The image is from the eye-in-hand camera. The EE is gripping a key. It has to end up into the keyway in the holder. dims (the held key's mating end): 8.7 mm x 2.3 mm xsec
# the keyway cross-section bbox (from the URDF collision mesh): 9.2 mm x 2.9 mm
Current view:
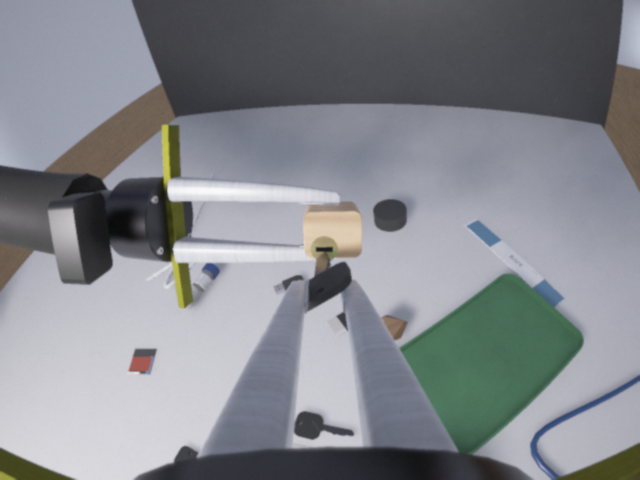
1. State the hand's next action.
Turn the key 31.5° clockwise, as seen from its back end. Move the key 3.0 mm towards the camera. Then slide it straight in.
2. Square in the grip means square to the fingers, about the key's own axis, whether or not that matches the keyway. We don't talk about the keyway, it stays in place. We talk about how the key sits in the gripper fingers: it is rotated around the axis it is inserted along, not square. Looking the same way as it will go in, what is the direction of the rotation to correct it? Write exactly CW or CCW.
CW
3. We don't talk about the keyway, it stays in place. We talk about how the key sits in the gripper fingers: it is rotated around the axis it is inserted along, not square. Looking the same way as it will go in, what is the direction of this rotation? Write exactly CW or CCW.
CCW
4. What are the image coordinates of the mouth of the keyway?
(324, 249)
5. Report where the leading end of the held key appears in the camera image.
(324, 254)
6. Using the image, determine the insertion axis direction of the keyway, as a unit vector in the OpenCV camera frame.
[0.01, -0.26, 0.96]
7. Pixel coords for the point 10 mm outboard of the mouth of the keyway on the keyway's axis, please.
(324, 255)
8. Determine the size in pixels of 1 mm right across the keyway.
1.9
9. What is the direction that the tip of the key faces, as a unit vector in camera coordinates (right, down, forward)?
[0.03, -0.26, 0.96]
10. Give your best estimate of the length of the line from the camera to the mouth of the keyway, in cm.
18.7 cm
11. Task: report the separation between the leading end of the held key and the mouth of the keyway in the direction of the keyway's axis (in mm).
0.2 mm
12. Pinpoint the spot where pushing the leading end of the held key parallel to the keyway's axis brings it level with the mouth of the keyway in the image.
(324, 254)
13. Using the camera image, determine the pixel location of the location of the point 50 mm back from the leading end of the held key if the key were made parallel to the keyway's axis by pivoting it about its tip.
(324, 292)
